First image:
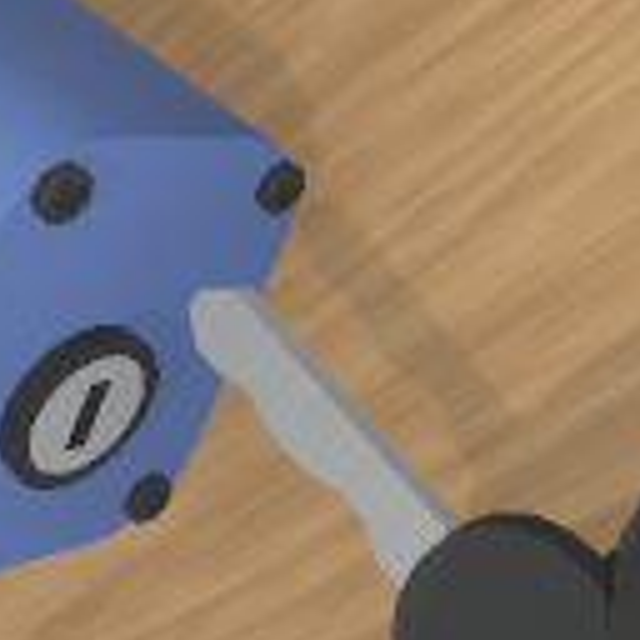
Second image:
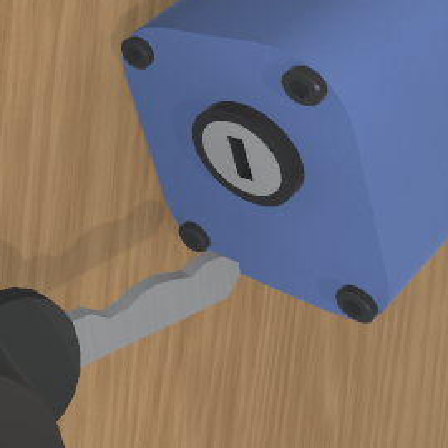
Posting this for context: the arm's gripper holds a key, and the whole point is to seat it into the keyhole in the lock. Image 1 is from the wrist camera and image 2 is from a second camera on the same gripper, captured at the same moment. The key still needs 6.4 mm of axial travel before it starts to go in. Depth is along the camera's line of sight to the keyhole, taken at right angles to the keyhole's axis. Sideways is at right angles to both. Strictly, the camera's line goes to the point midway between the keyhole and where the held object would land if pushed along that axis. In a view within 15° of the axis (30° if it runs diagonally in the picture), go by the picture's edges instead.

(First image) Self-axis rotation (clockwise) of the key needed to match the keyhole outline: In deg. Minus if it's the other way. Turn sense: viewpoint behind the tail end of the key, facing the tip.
+2
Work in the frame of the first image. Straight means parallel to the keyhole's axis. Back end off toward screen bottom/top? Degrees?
Toward screen bottom, 7°
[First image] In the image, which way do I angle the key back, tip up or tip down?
Tip down
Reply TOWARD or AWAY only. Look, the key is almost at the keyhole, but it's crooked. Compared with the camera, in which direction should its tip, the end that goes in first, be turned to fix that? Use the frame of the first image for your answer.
AWAY
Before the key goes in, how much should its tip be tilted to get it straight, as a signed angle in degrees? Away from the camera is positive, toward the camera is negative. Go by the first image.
+13°
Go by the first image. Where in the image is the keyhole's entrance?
x=88, y=414
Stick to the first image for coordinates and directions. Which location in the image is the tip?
x=203, y=295
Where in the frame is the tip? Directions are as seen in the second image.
x=233, y=266
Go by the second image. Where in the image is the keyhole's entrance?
x=240, y=158
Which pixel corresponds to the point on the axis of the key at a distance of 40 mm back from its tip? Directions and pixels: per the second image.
x=26, y=361
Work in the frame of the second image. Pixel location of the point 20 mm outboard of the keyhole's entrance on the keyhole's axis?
x=157, y=231
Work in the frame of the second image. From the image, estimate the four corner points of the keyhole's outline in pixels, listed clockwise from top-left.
x=227, y=135, x=242, y=139, x=253, y=181, x=238, y=176
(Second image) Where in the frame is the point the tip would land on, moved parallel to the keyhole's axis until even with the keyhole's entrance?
x=256, y=243
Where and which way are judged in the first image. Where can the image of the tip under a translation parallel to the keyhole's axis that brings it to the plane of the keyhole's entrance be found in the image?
x=161, y=260
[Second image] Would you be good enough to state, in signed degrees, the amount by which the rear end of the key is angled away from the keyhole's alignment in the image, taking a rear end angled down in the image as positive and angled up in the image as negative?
-14°
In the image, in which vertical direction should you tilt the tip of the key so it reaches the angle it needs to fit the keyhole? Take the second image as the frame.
Up
